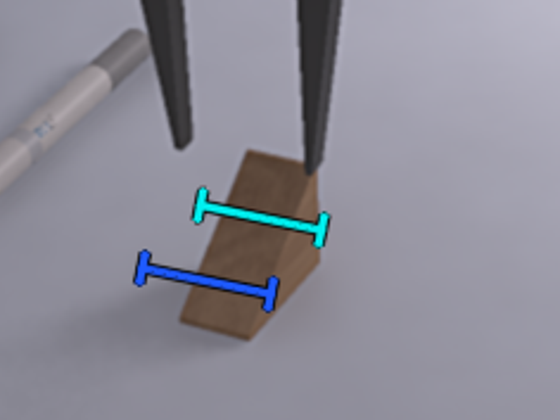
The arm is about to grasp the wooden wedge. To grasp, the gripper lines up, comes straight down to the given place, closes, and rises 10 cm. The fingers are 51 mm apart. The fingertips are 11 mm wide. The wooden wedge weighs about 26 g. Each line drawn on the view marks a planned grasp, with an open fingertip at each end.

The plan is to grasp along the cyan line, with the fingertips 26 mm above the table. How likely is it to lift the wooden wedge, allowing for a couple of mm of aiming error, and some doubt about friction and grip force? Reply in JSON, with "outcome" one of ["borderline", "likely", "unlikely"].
{"outcome": "likely"}
